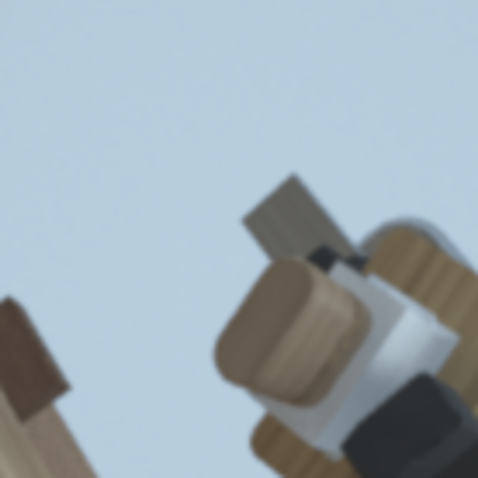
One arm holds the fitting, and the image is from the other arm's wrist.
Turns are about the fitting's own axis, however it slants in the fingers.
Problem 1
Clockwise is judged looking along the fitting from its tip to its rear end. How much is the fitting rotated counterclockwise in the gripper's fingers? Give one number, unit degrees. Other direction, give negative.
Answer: 16
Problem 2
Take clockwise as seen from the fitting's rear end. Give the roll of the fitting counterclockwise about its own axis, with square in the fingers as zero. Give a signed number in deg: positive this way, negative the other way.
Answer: -16
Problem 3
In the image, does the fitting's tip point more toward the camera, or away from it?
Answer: Toward
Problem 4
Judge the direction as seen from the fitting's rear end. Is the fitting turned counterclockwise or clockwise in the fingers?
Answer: Clockwise
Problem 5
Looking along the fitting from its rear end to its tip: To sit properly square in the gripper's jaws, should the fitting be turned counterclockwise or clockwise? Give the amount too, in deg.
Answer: Counterclockwise, 16 deg
